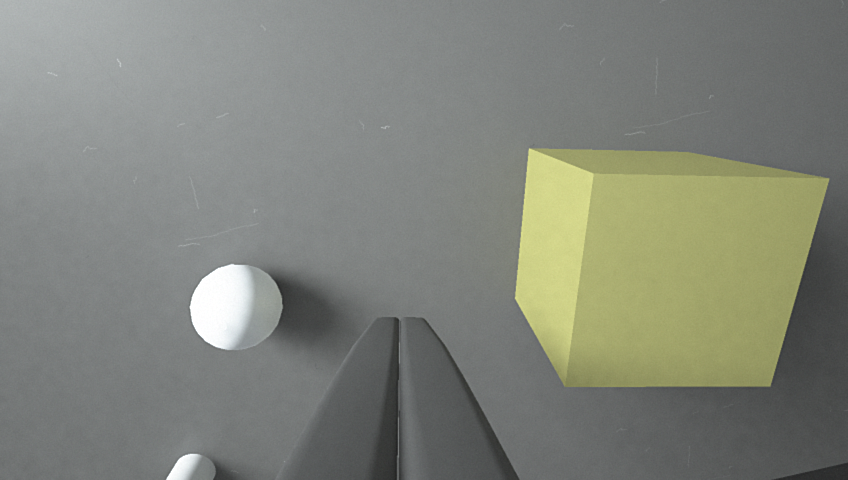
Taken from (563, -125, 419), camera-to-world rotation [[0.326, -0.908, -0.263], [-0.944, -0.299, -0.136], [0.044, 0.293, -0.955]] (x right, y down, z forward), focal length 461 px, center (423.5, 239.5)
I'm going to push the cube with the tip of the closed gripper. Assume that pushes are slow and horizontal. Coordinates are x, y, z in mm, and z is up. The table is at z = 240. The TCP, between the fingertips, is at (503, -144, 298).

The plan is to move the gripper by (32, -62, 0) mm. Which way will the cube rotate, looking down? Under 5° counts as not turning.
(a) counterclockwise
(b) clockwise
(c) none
c

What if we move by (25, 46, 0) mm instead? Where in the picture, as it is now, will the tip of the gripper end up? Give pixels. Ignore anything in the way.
(264, 195)

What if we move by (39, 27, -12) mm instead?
(351, 160)

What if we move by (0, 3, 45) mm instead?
(384, 428)

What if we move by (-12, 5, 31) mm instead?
(360, 426)

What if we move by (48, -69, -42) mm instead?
(617, 212)

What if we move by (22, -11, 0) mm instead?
(461, 268)

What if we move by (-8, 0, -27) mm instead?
(392, 310)

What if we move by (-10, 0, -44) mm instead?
(392, 295)
